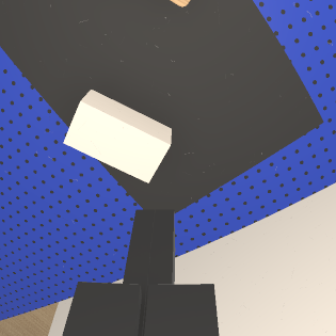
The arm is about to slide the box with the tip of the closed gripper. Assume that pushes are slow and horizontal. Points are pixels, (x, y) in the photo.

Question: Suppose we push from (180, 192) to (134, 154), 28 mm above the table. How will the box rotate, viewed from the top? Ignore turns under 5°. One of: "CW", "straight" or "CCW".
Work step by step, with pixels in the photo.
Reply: In the photo, it goes mostly left.
The center of mass is at (119, 135). Projected to the push's height, it's at (117, 139).
The push's line passes through the center of mass.
Pushing left, through the center of mass, slides it with almost no turn.
Answer: straight
